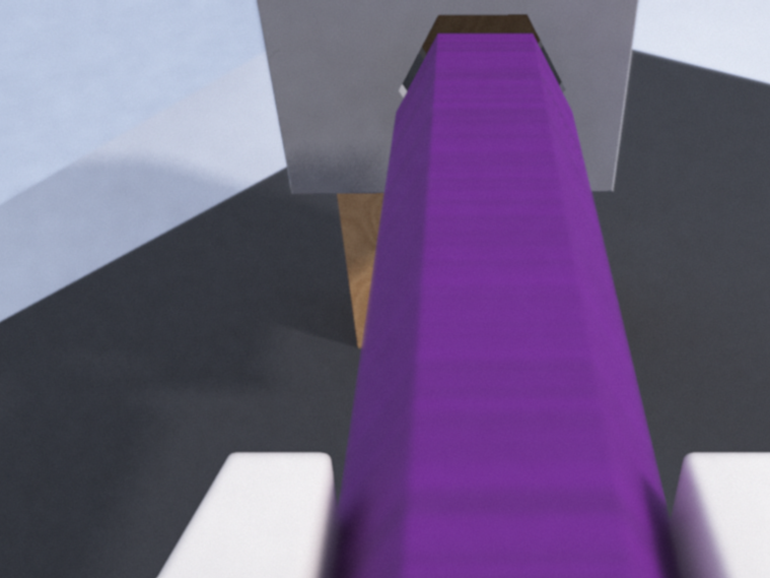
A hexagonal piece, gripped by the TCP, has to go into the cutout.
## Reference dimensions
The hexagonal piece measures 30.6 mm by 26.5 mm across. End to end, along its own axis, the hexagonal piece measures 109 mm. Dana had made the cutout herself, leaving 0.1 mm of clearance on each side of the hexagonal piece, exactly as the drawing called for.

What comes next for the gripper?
Shift the hexagonal piece 0.9 mm away from the camera. Then push it straight in.

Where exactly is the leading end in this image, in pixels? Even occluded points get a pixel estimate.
(484, 110)

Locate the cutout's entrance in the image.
(482, 90)

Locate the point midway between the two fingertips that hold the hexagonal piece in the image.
(504, 519)

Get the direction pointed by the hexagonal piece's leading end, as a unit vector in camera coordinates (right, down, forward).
[-0.01, -0.68, 0.73]

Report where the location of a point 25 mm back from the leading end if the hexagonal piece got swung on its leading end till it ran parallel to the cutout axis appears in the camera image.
(487, 182)

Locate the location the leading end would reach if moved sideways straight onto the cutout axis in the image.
(483, 115)

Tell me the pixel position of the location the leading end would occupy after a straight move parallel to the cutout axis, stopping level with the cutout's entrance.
(482, 84)
